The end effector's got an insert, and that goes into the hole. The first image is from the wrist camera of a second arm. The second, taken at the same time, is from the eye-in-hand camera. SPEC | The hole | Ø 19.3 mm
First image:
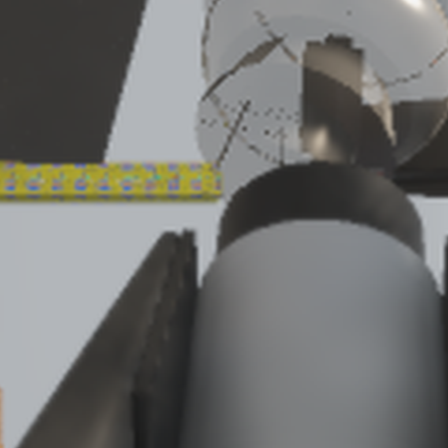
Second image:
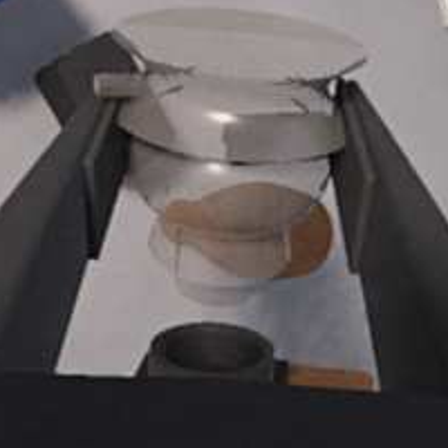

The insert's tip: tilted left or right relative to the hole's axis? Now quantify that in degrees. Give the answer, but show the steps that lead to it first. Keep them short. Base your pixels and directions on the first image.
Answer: Tip at (275, 191)
30 mm back along its center line: (330, 57)
If it were straight, that would be at (284, 58)
The difference has a component of 45.9 px right
At about 6.75 px/mm, that's 45.9 / 6.75 = 6.8 mm
Its tail end leans asin(6.8 / 30) = 13° that way, so its tip points left
So: Left, 13°
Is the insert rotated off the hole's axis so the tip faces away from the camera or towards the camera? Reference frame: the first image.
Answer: Away
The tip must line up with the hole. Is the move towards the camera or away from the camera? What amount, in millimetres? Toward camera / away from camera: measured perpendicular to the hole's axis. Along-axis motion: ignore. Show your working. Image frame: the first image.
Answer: The first image: tip at (275, 191), hole at (320, 240)
The second image: tip at (215, 283), hole at (212, 347)
Let g be the gap along the axis, d the offset away from the first image's camera, and s the offset to the right in the first image
s ≈ -6.0 mm
In the first image it looks 6.2 mm out along the axis: 0.69 g - 0.73 d - 0.02 s = 6.2
In the second image it looks 13.2 mm out along the axis: 0.89 g + 0.17 d - 0.42 s = 13.2
Solving: g = 11.5 mm, d = 2.6 mm
So: Towards, 2.6 mm
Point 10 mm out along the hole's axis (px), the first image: (322, 186)
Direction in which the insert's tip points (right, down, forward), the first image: [-0.25, 0.70, -0.67]
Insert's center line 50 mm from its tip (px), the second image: (240, 43)
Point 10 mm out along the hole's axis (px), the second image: (214, 302)
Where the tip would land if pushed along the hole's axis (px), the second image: (213, 333)
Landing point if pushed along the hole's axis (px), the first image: (270, 253)
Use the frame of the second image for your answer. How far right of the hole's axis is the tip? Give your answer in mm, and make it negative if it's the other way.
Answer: 0.0
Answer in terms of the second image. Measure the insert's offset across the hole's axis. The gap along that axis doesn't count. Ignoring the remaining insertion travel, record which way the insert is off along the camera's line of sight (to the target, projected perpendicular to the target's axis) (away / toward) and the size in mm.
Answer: Away, 6.5 mm
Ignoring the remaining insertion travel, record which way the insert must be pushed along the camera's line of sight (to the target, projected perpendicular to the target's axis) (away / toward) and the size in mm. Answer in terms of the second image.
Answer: Toward, 6.5 mm
